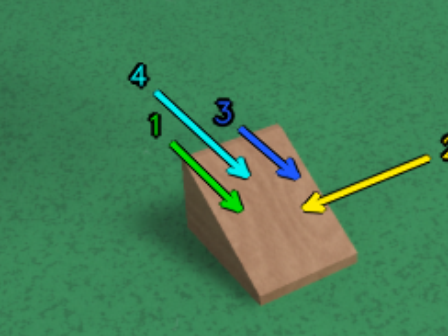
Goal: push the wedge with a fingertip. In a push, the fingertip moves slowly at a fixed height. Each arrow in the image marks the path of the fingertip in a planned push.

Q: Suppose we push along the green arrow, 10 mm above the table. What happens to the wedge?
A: It slides, and turns counterclockwise by about 40° (seen from above).
